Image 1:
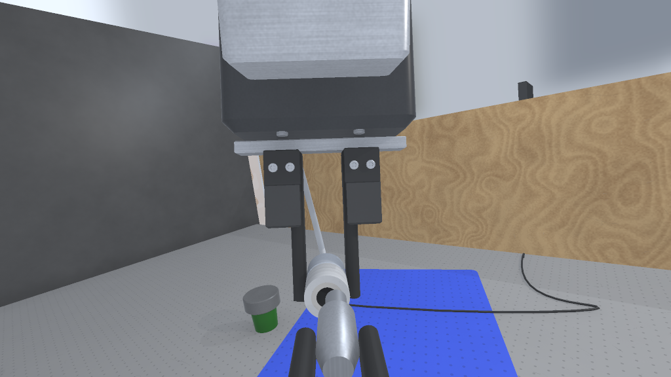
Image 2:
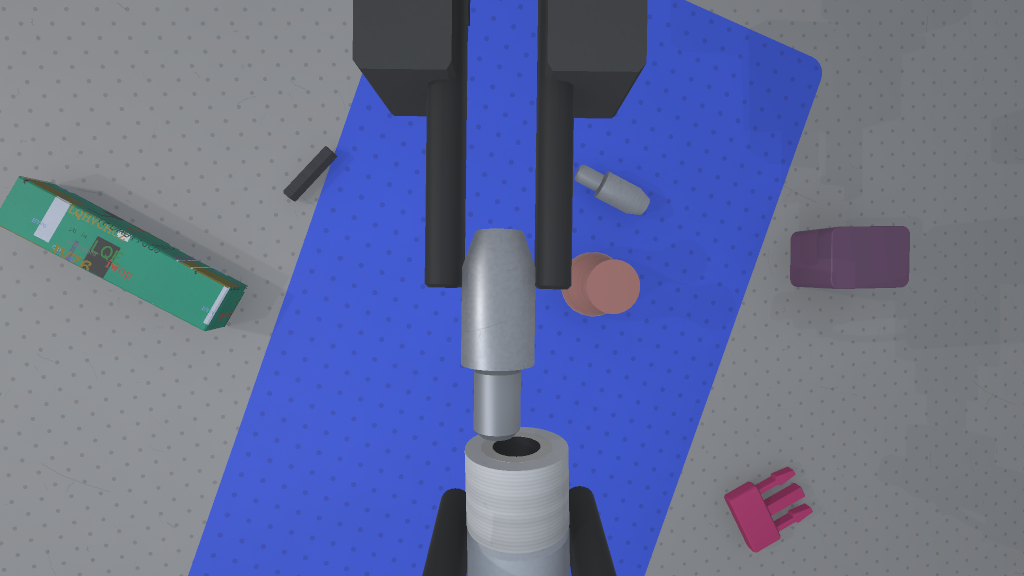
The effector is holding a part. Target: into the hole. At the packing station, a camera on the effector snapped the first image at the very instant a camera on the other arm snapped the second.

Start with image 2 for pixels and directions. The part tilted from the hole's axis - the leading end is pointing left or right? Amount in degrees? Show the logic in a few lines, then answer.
Leading end at [496, 435]
30 mm back along its center line: [498, 281]
If it were straight, that would be at [493, 281]
The difference has a component of 5.2 px right
At about 5.17 px/mm, that's 5.2 / 5.17 = 1.0 mm
Its rear end leans asin(1.0 / 30) = 2° that way, so its leading end points left
=> left, 2°
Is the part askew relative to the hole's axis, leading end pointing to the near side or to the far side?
near side
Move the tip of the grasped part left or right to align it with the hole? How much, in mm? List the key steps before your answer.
Leading end at [496, 435], hole at [516, 446]
Gap along the axis ≈ 2.8 mm
Pushed straight in, it lands at [497, 449]
Its miss has a component of 19.5 px left
Scale that way ≈ 5.06 px/mm
Offset = 19.5 / 5.06 = 3.9 mm
=> right, 3.9 mm
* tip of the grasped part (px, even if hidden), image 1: [335, 297]
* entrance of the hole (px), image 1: [327, 297]
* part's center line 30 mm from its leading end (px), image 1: [337, 346]
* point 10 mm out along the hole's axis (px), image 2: [515, 396]
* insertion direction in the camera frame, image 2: [0.02, 1.00, 0.06]
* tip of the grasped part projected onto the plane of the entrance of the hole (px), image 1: [335, 294]
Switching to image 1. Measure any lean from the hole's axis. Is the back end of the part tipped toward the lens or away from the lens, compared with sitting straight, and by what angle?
Away from the lens, 3°
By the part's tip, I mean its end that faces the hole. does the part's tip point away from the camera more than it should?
no
